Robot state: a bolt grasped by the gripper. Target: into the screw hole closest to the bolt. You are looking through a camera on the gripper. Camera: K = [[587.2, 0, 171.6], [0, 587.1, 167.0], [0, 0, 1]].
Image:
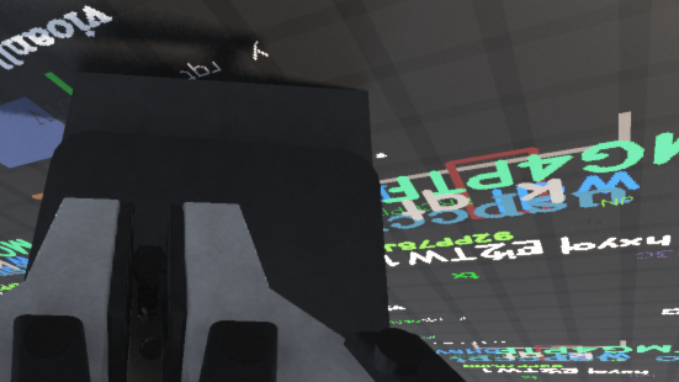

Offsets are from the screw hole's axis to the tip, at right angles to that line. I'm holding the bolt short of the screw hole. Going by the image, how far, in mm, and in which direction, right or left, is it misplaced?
0.8 mm, left
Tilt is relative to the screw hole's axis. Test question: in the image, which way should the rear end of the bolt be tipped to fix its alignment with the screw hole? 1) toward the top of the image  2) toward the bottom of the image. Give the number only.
2
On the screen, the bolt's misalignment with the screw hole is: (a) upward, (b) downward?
(a) upward
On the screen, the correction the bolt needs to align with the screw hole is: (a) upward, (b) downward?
(b) downward
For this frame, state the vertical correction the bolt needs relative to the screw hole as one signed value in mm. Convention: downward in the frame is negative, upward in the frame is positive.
-5.3 mm
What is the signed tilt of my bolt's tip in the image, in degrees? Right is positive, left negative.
-5°
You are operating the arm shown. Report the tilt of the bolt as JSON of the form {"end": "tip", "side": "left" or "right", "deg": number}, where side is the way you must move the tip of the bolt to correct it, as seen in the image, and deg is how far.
{"end": "tip", "side": "right", "deg": 5}
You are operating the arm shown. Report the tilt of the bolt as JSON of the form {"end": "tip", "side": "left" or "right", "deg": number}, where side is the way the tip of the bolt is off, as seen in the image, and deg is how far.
{"end": "tip", "side": "left", "deg": 5}
